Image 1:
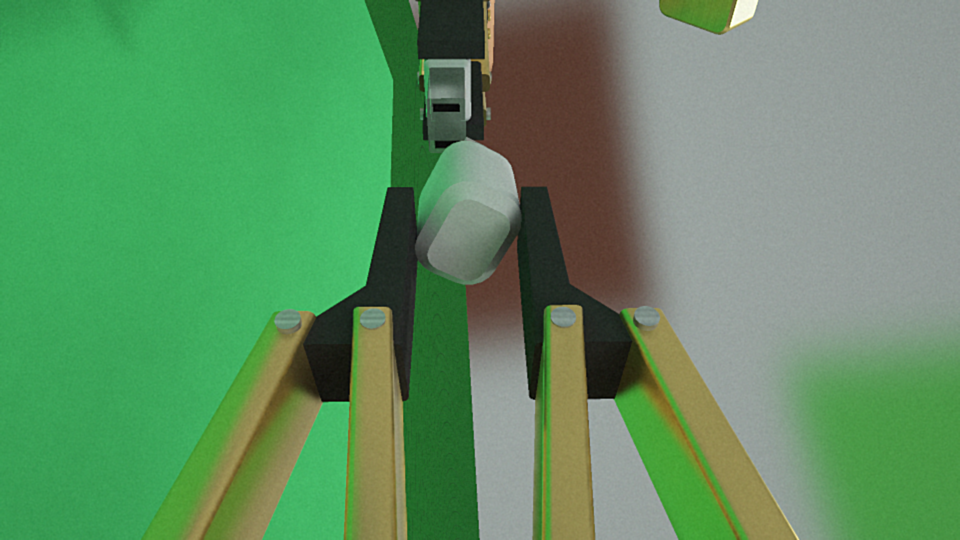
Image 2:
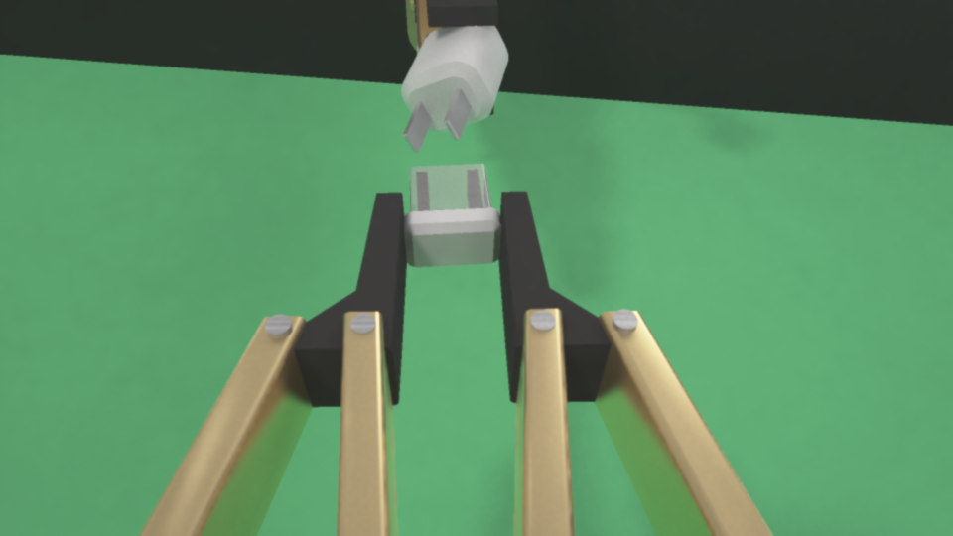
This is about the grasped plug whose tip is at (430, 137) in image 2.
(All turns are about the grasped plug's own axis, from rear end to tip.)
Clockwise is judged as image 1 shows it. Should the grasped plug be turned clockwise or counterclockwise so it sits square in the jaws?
Counterclockwise

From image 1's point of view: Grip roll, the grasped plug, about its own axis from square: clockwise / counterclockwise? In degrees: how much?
28° clockwise

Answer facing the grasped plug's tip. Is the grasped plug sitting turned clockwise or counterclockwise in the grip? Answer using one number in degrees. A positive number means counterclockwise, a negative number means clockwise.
+28
